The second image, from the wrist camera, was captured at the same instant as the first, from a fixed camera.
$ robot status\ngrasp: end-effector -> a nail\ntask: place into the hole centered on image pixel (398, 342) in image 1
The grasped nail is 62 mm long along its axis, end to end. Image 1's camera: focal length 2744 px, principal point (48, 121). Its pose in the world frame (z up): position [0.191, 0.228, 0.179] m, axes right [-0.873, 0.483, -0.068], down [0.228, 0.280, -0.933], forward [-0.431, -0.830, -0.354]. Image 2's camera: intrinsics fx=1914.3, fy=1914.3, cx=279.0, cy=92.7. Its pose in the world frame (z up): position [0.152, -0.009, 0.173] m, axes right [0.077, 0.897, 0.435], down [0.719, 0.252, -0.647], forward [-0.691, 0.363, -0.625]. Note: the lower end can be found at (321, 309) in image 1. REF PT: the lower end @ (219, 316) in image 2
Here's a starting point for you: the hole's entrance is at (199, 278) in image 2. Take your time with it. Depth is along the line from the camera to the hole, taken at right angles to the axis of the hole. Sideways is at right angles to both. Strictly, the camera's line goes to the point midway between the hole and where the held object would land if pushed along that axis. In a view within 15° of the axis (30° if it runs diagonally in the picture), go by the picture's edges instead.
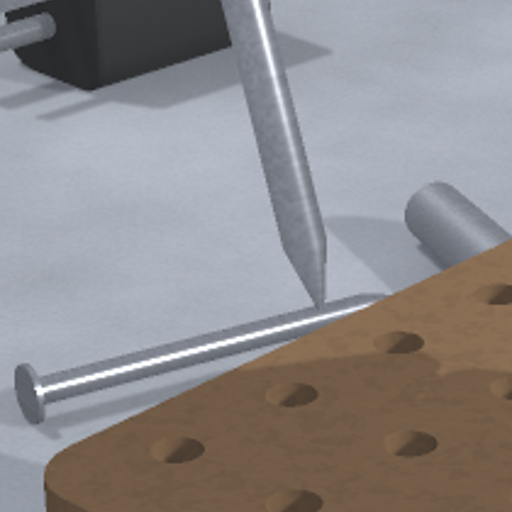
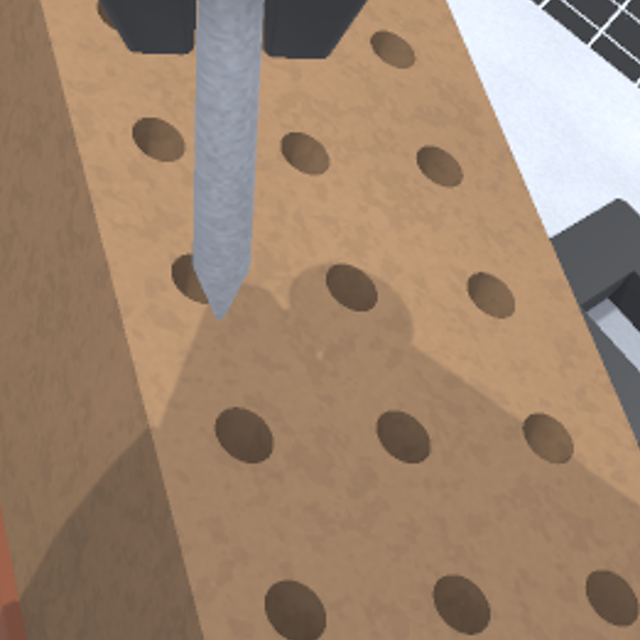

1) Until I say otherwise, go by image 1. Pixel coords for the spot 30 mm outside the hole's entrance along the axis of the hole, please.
(390, 30)
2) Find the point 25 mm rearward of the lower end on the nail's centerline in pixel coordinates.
(253, 37)
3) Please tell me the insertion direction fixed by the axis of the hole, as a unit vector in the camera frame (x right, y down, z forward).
[0.07, 0.93, 0.35]
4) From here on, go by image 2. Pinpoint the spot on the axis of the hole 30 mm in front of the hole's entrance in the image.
(383, 14)
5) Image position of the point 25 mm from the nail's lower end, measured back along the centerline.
(228, 67)
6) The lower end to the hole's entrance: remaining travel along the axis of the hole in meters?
0.005 m
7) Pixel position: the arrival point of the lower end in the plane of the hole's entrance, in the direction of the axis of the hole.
(191, 356)
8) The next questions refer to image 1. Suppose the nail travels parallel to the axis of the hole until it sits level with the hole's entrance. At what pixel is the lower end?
(323, 360)
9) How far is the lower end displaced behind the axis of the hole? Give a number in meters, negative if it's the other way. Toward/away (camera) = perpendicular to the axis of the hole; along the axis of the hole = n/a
-0.003
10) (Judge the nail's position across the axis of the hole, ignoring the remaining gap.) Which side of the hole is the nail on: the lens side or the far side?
the lens side
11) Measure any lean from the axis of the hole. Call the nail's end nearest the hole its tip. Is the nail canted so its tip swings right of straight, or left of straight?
Right
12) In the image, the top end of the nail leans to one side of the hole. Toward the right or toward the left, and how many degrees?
Toward the left, 12°
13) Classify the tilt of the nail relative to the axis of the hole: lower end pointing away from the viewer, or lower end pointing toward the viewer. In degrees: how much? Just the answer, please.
toward, 20°
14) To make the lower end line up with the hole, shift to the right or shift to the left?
right
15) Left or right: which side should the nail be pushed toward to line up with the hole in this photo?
right
